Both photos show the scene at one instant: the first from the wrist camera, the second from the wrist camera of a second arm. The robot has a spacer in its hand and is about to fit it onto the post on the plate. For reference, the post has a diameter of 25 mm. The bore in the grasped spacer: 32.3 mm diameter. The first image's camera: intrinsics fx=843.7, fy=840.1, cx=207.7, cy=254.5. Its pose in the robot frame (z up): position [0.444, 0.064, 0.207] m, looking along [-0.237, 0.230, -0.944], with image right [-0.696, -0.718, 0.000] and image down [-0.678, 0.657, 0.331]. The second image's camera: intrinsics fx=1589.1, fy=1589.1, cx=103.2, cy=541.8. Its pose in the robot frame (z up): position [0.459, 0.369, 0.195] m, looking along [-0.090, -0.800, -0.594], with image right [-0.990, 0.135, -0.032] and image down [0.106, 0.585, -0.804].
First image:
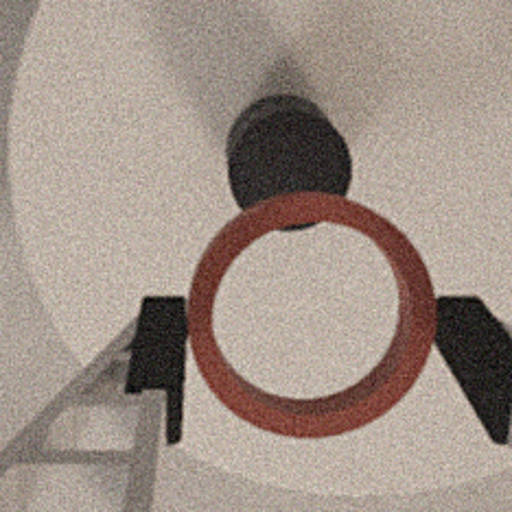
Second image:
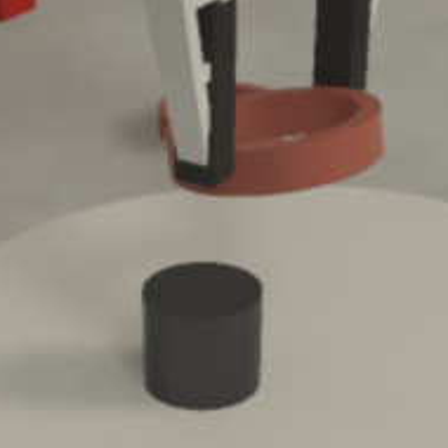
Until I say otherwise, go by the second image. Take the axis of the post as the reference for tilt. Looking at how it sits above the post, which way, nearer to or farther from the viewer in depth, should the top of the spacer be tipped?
Toward the viewer
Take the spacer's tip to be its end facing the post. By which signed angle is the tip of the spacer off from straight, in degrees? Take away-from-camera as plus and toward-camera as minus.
-6°
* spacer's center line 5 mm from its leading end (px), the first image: (309, 315)
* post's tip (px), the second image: (202, 289)
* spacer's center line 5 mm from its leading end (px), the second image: (273, 136)
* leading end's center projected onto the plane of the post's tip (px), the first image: (288, 249)
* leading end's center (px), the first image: (305, 308)
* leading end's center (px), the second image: (276, 162)
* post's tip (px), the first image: (290, 172)
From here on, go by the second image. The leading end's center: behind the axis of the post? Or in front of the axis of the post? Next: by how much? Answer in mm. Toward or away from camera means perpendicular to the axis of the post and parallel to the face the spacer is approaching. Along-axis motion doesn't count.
8.5 mm in front
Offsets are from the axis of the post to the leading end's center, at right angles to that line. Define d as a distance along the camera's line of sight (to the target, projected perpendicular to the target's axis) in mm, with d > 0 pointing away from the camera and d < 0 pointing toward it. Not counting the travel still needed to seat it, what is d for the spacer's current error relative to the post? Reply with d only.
-8.5
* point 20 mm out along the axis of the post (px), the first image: (300, 199)
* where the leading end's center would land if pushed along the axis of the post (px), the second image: (271, 309)
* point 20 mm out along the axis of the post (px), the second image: (202, 198)
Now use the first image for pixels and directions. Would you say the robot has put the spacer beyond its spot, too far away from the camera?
Yes
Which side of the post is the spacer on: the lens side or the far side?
the far side
